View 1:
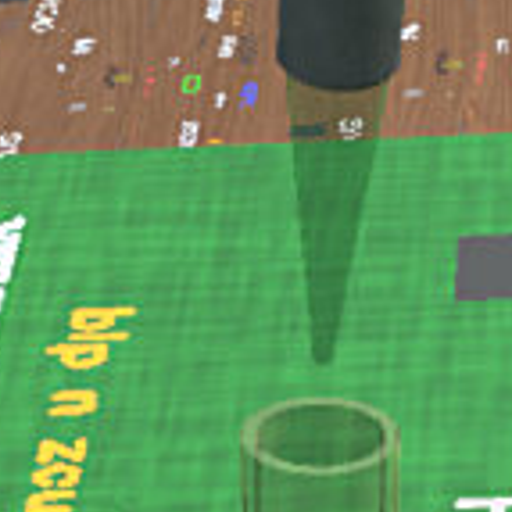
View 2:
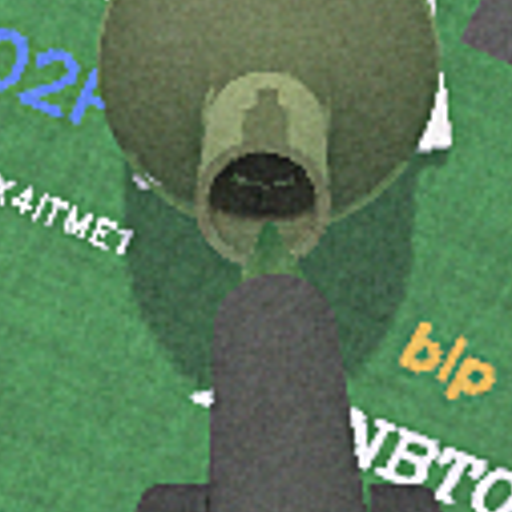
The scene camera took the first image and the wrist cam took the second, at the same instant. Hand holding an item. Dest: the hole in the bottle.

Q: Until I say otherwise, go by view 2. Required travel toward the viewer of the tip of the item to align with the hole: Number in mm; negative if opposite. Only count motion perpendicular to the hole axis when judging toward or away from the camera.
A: +0.1
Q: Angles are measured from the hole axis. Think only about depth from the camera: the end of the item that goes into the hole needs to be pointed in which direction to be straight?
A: Toward the camera
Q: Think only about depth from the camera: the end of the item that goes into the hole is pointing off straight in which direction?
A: Away from the camera
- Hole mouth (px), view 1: (320, 434)
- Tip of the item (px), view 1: (322, 359)
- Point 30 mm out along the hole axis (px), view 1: (321, 120)
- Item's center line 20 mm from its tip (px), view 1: (333, 150)
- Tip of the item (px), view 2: (268, 230)
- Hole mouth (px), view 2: (262, 204)
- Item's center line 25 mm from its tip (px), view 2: (274, 318)
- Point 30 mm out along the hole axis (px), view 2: (257, 314)
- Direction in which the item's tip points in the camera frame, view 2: [-0.03, -0.20, 0.98]
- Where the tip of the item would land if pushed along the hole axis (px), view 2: (269, 205)
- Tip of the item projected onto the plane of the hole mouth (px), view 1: (322, 438)
